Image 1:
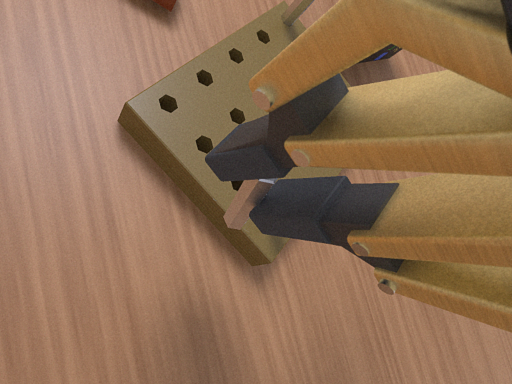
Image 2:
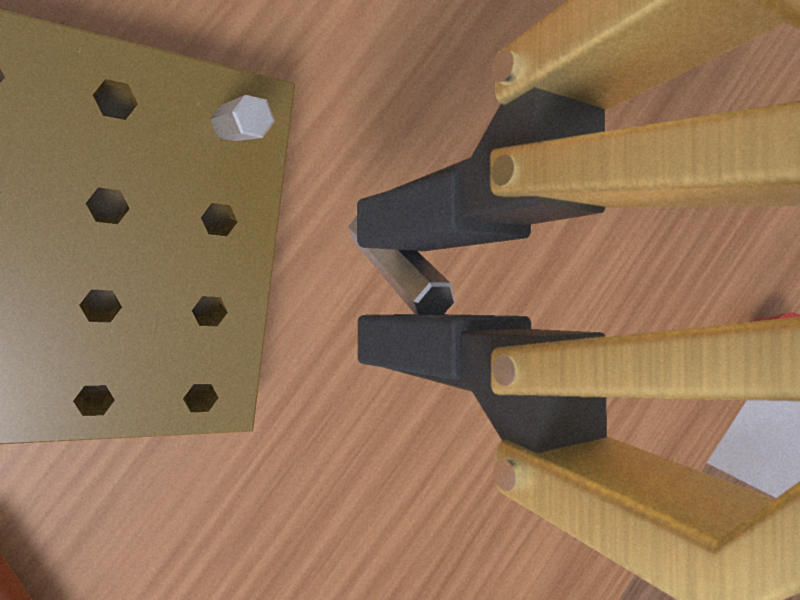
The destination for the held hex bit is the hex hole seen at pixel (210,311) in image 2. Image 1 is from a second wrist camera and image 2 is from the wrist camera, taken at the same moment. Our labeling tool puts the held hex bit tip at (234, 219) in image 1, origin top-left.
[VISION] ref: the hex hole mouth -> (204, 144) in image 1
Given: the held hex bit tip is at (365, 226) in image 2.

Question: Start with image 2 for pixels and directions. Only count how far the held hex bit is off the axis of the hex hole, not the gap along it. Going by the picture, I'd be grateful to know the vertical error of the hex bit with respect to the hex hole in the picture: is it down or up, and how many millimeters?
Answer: Up, 25.4 mm

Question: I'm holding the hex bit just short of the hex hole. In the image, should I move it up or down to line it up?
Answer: down

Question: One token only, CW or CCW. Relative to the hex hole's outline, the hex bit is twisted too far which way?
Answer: CCW

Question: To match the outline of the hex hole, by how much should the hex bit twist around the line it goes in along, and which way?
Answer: Clockwise, 3°.

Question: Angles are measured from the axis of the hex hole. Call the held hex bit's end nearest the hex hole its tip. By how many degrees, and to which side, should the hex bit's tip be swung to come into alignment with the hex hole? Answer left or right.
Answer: 2 degrees, left

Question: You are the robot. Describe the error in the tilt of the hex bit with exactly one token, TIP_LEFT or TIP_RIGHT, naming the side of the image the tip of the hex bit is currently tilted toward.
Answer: TIP_RIGHT

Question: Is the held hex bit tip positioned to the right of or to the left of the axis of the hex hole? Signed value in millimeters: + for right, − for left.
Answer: 36.0

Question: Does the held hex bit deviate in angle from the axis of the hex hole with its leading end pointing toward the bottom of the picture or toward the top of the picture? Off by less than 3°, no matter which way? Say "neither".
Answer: up

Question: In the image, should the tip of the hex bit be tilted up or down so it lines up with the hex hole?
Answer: down

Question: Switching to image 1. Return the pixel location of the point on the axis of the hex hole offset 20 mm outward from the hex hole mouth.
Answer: (221, 128)

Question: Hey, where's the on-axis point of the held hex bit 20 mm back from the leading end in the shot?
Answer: (248, 198)

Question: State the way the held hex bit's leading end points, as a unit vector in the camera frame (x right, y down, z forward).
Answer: [-0.30, 0.44, 0.85]

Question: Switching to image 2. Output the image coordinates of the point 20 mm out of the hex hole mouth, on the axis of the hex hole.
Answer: (222, 329)

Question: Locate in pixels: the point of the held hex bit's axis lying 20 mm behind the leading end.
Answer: (395, 259)

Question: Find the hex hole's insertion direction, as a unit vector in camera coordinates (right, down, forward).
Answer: [-0.45, -0.22, 0.86]

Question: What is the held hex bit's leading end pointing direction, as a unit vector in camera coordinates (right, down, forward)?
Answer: [-0.40, -0.48, 0.78]

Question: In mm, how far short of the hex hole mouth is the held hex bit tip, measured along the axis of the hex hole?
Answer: 29.3 mm

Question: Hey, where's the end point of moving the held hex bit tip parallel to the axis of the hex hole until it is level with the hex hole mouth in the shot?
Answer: (326, 216)

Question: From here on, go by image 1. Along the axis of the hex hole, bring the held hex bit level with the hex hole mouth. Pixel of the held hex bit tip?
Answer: (206, 231)

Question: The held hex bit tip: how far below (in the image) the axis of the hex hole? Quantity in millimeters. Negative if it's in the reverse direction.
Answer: 44.0

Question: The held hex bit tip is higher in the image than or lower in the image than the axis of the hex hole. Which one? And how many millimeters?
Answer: 44.0 mm lower
